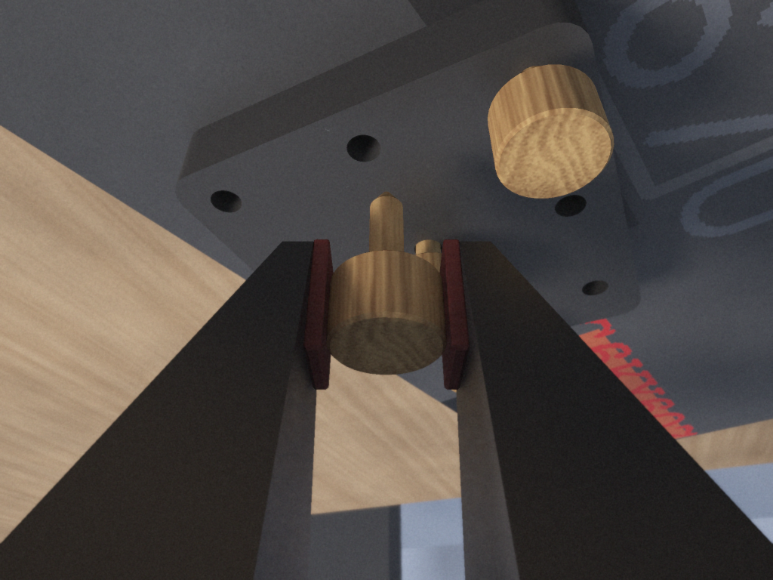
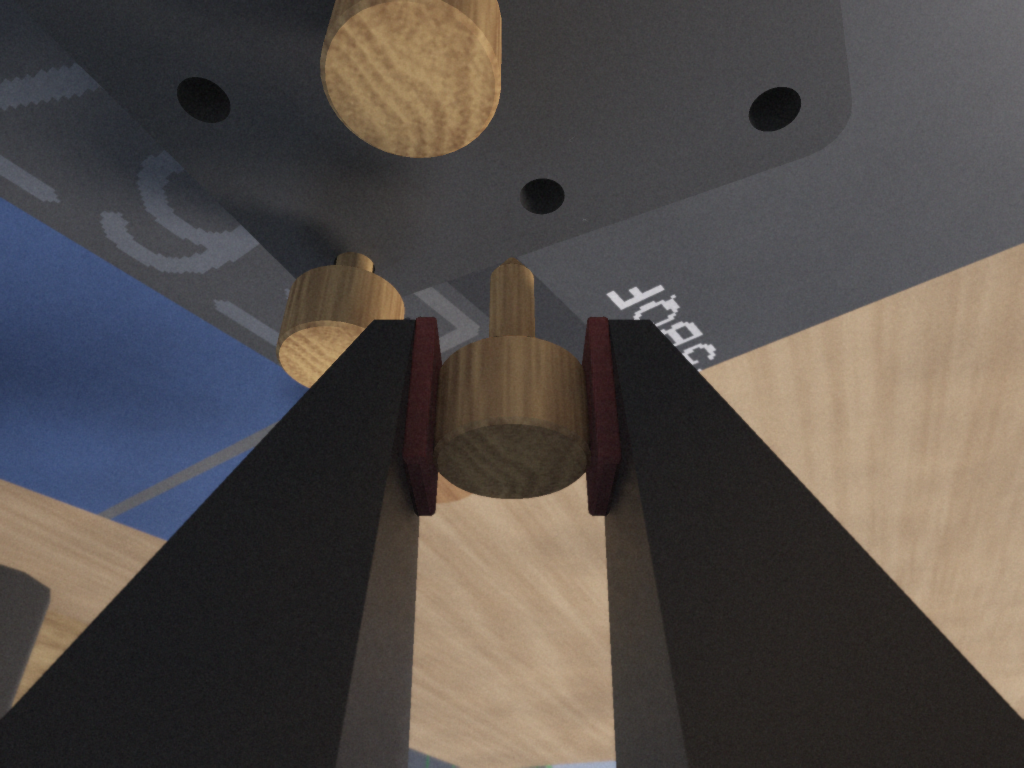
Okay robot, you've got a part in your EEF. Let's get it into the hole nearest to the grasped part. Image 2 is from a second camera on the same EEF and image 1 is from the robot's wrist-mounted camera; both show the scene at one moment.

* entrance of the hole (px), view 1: [363, 148]
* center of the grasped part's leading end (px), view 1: [386, 194]
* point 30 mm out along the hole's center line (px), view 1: [358, 286]
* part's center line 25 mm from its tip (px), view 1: [386, 323]
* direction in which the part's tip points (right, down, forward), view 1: [0.00, -0.81, 0.59]
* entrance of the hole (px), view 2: [542, 196]
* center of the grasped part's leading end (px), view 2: [512, 260]
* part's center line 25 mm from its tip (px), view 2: [512, 432]
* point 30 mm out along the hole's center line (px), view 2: [548, 378]
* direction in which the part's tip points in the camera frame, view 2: [0.00, -0.81, 0.59]
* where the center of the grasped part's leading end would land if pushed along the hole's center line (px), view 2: [512, 198]
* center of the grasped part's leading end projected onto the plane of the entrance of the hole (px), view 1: [386, 147]

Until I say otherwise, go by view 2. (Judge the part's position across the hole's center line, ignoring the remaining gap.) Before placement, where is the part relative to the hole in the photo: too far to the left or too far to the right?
It's too far to the left.

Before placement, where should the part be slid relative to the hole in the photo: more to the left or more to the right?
It should be slid more to the right.

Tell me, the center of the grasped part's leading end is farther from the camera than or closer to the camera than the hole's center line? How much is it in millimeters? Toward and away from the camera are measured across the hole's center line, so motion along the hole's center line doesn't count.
farther, 0.2 mm

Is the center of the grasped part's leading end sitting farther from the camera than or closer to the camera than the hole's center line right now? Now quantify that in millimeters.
farther, 0.2 mm

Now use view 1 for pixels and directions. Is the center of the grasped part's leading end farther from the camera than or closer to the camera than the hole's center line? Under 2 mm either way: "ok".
ok

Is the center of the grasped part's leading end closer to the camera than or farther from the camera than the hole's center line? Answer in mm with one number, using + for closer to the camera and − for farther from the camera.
0.5
